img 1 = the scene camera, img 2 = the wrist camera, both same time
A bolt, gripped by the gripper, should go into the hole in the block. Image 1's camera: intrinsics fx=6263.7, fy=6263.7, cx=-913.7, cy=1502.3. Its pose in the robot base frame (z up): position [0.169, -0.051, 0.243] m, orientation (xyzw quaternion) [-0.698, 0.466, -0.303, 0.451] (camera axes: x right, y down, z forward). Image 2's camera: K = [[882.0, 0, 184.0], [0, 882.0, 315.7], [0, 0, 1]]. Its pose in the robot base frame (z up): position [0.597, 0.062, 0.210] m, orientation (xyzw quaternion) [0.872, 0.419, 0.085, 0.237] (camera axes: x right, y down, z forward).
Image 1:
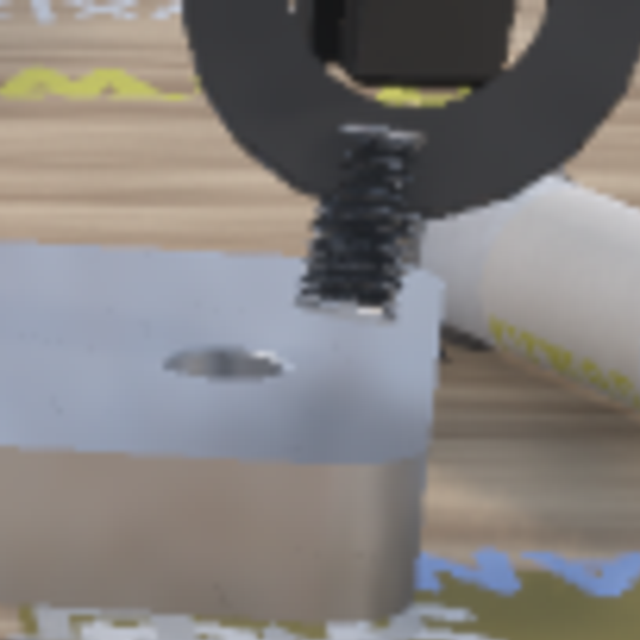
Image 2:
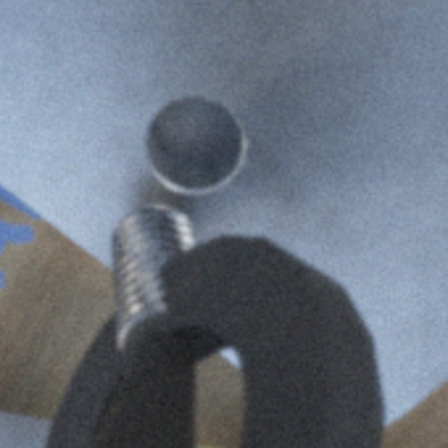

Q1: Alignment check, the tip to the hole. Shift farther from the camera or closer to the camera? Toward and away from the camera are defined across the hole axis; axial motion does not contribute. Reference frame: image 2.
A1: closer
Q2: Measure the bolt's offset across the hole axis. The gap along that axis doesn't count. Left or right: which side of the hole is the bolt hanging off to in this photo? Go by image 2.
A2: left
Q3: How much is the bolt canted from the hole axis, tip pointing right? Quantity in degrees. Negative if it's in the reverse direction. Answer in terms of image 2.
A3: -11.9
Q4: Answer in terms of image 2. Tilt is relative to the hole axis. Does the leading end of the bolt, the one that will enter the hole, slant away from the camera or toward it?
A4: toward
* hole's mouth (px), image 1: [225, 363]
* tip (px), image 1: [344, 314]
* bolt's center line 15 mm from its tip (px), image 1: [390, 107]
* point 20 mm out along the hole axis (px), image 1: [247, 86]
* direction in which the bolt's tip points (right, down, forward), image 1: [-0.20, 0.97, 0.13]
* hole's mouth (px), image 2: [194, 145]
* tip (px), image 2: [152, 235]
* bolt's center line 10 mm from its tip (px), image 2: [162, 314]
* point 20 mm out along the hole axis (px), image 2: [183, 233]
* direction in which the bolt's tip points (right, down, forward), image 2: [-0.11, -0.73, 0.68]
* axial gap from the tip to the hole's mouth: 3.5 mm
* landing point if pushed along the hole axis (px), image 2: [155, 220]
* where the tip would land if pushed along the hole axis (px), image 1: [340, 363]
